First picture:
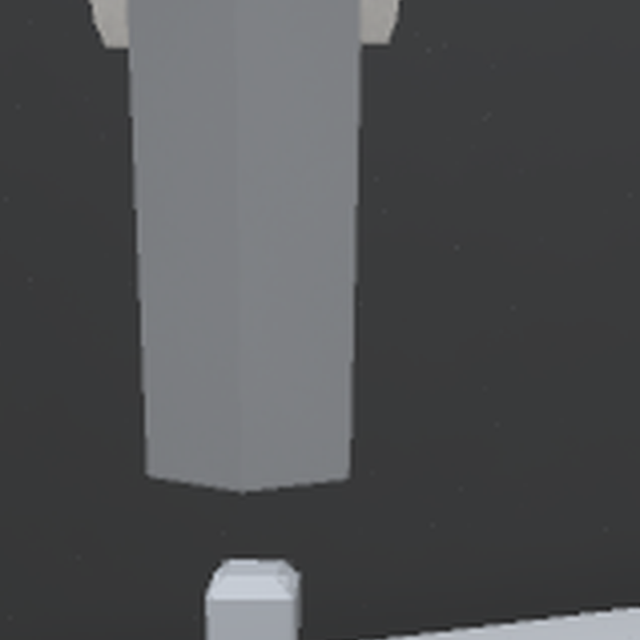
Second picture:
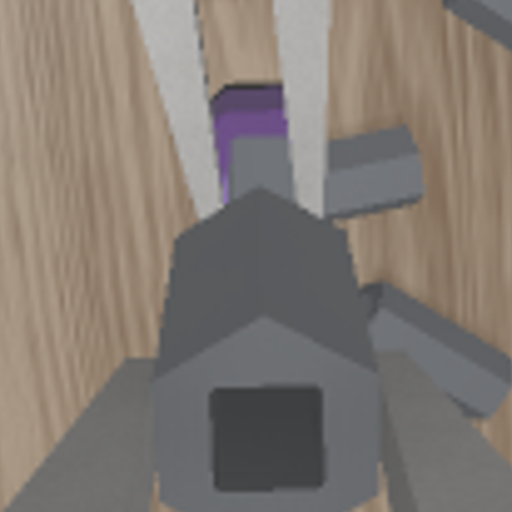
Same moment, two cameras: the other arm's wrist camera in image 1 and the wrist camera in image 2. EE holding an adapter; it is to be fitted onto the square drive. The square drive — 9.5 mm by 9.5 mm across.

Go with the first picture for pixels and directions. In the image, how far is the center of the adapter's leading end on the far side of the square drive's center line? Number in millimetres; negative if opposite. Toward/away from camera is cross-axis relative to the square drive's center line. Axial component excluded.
-4.0
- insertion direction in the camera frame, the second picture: [-0.02, -0.36, 0.93]
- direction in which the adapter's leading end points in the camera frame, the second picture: [-0.02, -0.36, 0.93]
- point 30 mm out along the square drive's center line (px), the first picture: (251, 271)
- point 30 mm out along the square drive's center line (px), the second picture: (268, 365)
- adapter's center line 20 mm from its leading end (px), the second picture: (264, 335)
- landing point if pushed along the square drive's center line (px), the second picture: (261, 252)
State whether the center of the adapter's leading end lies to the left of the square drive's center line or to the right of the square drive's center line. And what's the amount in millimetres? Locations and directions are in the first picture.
0.0 mm
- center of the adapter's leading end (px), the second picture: (262, 280)
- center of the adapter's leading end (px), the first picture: (252, 465)
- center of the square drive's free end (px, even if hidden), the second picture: (265, 283)
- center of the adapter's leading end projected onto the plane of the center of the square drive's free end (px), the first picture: (253, 579)
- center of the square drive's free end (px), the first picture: (253, 567)
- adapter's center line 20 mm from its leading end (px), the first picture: (250, 253)
